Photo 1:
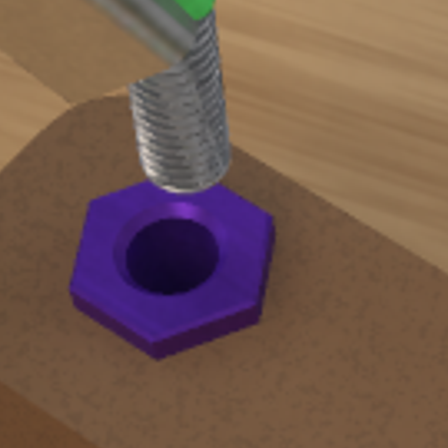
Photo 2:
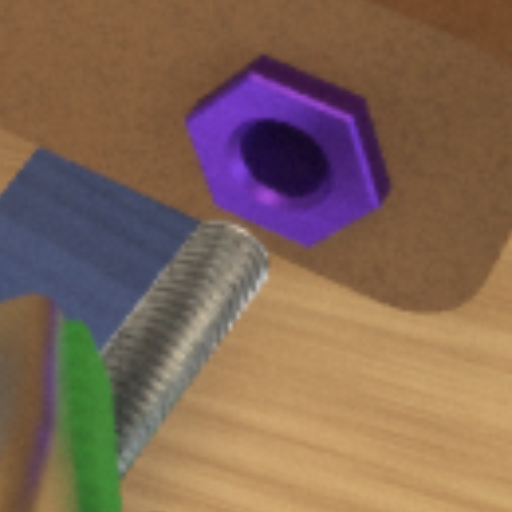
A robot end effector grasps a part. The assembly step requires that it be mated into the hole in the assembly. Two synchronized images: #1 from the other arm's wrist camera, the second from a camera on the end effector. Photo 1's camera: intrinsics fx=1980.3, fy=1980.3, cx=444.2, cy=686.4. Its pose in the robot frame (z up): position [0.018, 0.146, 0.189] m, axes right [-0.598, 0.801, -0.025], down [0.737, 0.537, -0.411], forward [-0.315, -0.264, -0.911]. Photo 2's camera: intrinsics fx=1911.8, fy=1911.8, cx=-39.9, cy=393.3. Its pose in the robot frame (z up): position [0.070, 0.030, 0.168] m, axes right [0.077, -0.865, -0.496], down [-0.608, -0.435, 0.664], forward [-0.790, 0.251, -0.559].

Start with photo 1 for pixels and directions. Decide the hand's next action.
Swing the part's back end 3° left, pivoting on its leading end. Shift the part 3 mm left and 3 mm towards the camera. Then guide it straight in.
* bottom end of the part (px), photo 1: (186, 159)
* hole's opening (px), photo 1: (170, 249)
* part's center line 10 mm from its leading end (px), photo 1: (175, 80)
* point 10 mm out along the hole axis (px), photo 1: (153, 177)
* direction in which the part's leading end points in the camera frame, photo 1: [-0.03, 0.41, 0.91]
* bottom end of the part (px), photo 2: (232, 252)
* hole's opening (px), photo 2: (279, 165)
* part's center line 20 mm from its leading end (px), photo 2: (122, 399)
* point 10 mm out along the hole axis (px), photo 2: (233, 233)
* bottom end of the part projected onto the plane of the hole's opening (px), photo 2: (269, 196)
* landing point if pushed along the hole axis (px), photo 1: (199, 219)
